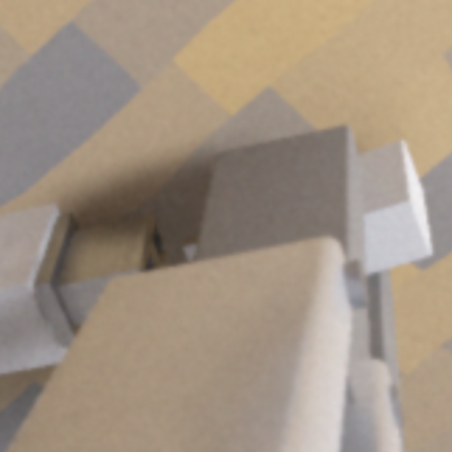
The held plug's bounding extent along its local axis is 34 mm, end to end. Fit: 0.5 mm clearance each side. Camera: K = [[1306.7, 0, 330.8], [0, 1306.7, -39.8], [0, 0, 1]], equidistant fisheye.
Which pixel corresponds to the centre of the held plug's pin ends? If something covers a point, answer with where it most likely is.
(184, 264)
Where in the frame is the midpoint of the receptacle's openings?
(155, 259)
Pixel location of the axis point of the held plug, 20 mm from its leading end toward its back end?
(318, 225)
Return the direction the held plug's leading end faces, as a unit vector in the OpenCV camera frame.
[-0.95, 0.31, 0.09]
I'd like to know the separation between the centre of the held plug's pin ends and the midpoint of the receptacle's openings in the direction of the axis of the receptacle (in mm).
4
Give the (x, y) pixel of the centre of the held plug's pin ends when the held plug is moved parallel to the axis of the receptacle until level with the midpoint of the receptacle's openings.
(157, 270)
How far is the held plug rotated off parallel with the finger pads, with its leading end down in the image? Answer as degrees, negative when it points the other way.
+5
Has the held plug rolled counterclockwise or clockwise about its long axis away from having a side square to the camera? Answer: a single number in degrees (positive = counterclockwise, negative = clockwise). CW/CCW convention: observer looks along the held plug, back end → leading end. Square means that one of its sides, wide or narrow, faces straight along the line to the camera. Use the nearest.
+30
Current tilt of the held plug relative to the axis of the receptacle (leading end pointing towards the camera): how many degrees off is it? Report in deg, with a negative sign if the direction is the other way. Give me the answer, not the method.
-1
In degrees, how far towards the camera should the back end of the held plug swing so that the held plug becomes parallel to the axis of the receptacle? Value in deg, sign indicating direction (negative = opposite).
-1
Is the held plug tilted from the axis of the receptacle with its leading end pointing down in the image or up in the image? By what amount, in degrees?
3 degrees down
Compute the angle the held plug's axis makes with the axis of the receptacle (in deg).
3
